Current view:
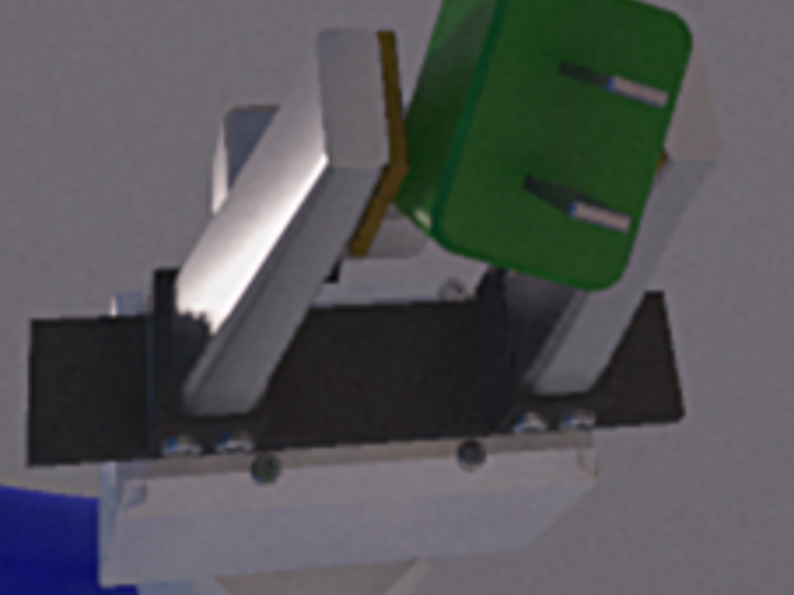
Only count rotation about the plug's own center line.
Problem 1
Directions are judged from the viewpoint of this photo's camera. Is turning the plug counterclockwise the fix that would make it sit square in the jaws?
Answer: yes

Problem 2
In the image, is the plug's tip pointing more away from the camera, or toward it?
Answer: toward
